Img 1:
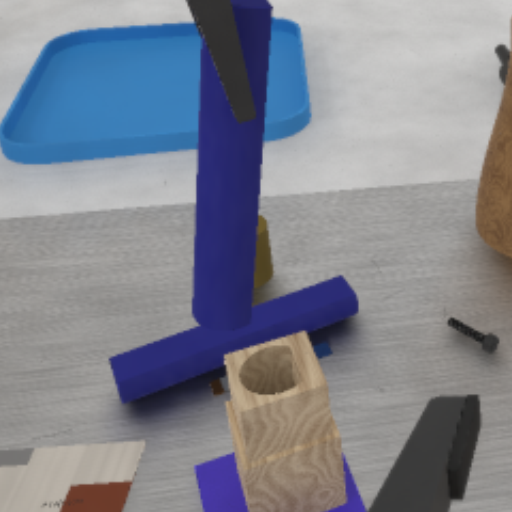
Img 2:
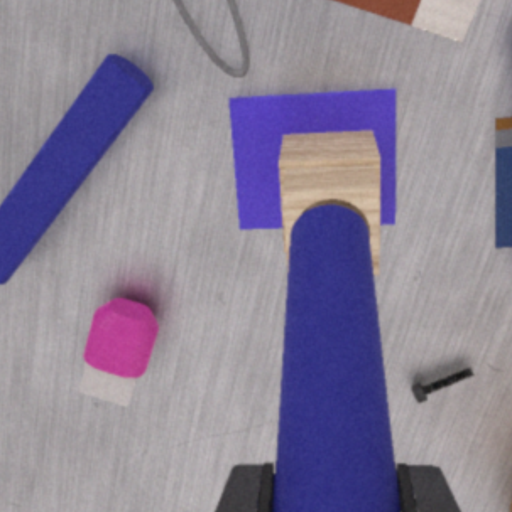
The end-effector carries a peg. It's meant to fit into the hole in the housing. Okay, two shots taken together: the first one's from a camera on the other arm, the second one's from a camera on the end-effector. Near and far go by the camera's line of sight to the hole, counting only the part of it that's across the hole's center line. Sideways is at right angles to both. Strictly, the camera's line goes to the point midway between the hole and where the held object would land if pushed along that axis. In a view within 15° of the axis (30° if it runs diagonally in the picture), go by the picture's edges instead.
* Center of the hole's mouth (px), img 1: (274, 369)
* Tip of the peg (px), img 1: (226, 311)
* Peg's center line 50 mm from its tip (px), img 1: (234, 160)
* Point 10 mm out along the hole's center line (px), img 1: (271, 344)
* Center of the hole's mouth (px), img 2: (331, 234)
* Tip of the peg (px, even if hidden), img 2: (329, 237)
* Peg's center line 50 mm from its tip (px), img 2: (333, 390)
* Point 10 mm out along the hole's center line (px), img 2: (332, 249)
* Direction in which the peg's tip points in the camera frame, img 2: [0.09, -0.53, 0.84]
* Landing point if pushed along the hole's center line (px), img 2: (327, 196)
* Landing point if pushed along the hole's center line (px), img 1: (238, 382)
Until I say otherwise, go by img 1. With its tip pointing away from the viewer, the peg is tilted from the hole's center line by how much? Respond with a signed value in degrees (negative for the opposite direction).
-1
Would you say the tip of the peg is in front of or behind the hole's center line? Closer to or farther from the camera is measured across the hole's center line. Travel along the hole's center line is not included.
In front
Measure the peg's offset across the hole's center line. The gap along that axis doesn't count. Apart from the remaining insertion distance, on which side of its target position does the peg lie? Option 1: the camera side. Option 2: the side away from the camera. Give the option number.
1
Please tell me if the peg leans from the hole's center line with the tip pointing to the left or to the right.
Left
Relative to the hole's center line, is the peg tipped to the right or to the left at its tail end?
Right
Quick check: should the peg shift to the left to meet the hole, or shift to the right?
It should shift to the right.
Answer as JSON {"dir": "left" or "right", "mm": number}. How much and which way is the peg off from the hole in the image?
{"dir": "left", "mm": 11.1}
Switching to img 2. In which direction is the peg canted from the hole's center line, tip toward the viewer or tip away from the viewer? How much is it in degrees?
Toward, 10 degrees
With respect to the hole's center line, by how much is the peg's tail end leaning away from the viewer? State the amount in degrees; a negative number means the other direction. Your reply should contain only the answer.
10
